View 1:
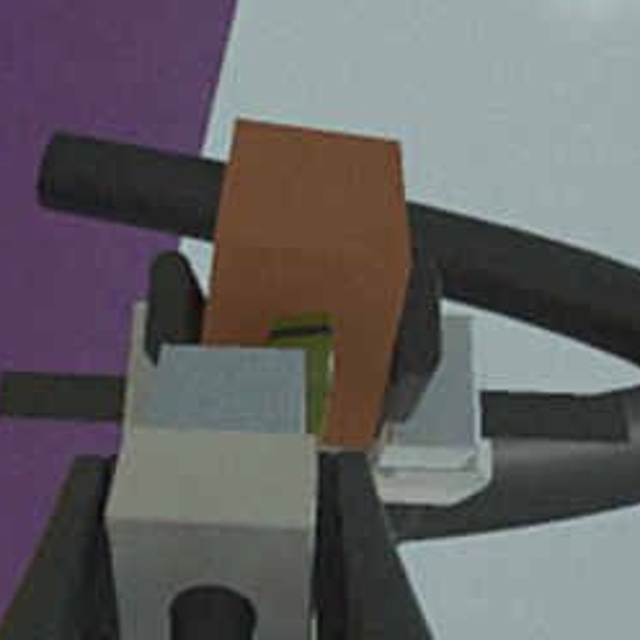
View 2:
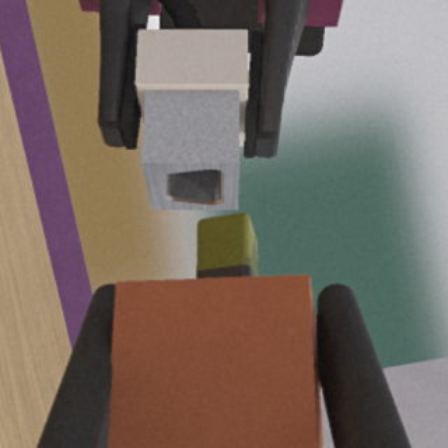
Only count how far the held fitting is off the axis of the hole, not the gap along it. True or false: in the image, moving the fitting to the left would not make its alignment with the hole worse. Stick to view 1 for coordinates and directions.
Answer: True

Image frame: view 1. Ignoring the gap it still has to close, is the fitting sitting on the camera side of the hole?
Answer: No
